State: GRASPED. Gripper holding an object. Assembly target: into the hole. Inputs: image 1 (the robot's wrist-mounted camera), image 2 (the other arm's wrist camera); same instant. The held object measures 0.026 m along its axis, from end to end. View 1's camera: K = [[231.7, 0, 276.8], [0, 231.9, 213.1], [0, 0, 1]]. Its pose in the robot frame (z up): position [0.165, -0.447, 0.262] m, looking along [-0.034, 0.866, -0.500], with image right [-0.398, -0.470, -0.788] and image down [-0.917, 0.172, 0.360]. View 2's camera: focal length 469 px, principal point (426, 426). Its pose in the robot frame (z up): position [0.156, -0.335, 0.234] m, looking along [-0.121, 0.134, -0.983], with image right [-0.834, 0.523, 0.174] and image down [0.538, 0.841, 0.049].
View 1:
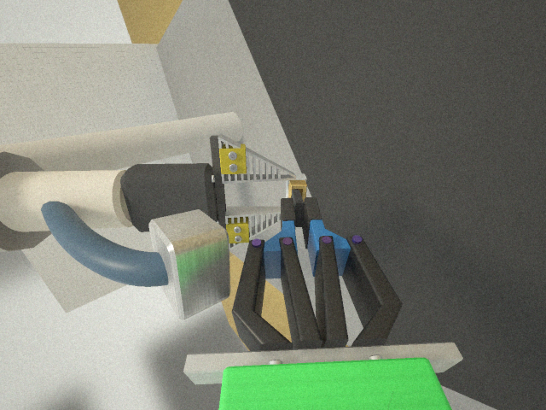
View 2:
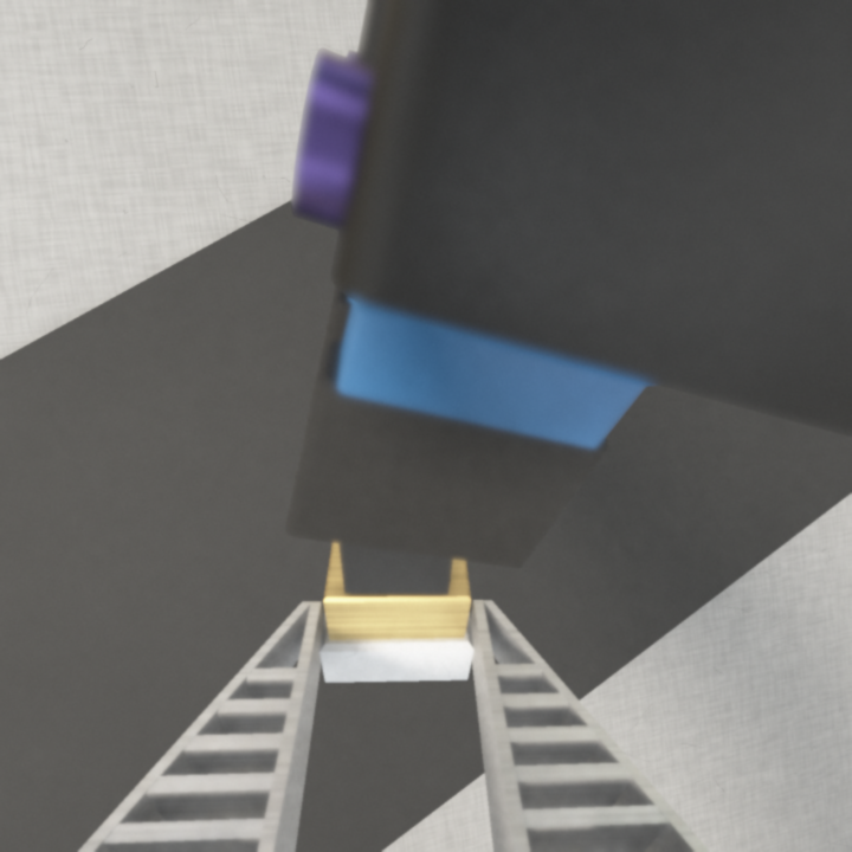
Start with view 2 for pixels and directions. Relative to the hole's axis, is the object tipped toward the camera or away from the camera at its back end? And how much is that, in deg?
0°
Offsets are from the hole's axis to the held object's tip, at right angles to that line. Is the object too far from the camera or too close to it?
Too close to the camera, by 2.6 mm.
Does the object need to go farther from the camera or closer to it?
Farther from the camera, by 2.6 mm.
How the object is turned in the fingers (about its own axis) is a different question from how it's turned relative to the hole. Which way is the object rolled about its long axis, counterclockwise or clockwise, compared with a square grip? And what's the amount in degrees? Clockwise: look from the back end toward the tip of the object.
Clockwise, 3°
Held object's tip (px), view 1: (294, 199)
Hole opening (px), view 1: (298, 199)
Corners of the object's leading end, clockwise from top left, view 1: (291, 189), (298, 189), (297, 208), (290, 208)
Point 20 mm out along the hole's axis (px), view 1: (302, 211)
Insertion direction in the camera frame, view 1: [-0.04, -0.44, 0.90]
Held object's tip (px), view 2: (397, 580)
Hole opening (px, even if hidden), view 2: (398, 566)
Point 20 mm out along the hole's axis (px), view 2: (399, 475)
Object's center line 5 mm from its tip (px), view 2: (397, 560)
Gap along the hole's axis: 0.2 mm
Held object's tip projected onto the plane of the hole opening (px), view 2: (397, 581)
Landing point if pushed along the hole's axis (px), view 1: (294, 199)
